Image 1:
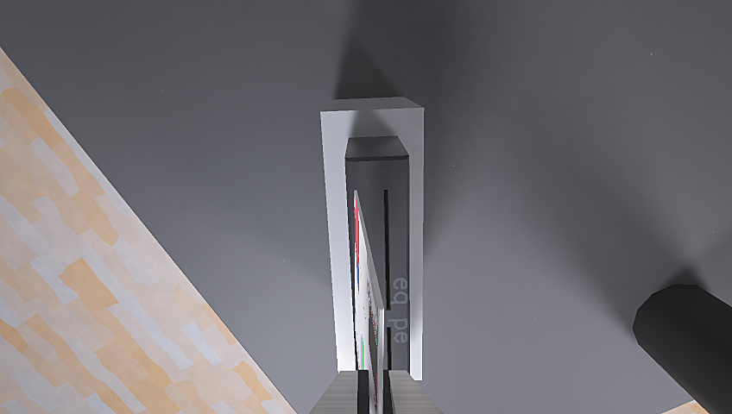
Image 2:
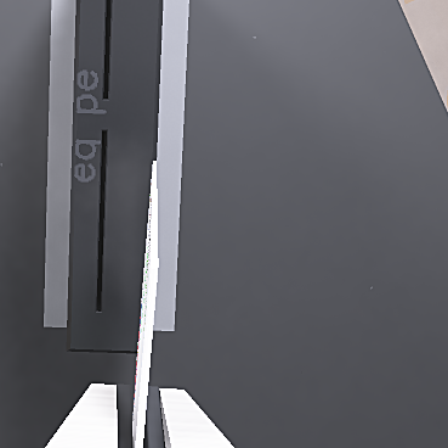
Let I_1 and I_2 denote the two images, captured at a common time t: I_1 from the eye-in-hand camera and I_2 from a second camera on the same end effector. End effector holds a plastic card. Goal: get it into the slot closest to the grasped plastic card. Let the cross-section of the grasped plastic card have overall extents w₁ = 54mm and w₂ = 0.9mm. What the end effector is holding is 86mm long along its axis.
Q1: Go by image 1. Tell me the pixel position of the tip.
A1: (355, 262)
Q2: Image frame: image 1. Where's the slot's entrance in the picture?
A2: (387, 252)
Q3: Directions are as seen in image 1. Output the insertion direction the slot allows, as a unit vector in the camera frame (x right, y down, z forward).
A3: [0.00, -0.32, 0.95]
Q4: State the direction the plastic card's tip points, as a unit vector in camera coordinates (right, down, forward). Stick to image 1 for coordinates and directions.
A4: [-0.06, -0.26, 0.96]
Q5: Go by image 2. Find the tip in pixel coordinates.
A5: (146, 262)
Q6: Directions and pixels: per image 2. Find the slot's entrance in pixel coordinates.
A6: (101, 222)
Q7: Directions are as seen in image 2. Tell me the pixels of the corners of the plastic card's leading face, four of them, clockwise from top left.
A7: (152, 166), (156, 166), (140, 354), (137, 353)
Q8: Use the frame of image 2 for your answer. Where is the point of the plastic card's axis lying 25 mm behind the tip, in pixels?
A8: (144, 297)
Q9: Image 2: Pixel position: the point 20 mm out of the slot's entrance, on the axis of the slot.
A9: (99, 237)
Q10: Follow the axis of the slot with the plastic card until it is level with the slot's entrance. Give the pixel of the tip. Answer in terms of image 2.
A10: (143, 244)
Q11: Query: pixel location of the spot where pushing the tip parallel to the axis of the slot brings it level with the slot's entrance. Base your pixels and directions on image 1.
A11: (356, 240)
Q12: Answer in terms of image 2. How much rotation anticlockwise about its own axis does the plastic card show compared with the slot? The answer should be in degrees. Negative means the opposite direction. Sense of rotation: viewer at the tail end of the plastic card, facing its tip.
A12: -2.2
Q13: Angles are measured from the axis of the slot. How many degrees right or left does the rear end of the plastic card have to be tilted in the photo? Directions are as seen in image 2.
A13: 3.5° right.
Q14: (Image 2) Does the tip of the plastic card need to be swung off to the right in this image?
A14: No.
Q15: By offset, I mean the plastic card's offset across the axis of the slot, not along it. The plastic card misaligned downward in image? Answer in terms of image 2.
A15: Yes
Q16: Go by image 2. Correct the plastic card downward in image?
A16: No
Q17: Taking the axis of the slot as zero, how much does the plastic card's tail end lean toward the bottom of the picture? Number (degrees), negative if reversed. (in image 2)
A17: +2.9
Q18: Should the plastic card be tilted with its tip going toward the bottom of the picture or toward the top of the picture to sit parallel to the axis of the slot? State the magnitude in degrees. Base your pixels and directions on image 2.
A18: 2.9° down
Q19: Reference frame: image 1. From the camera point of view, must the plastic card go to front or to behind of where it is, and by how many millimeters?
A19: To behind, 6.4 mm
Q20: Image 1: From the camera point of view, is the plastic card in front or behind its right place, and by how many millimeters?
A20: In front, 6.4 mm
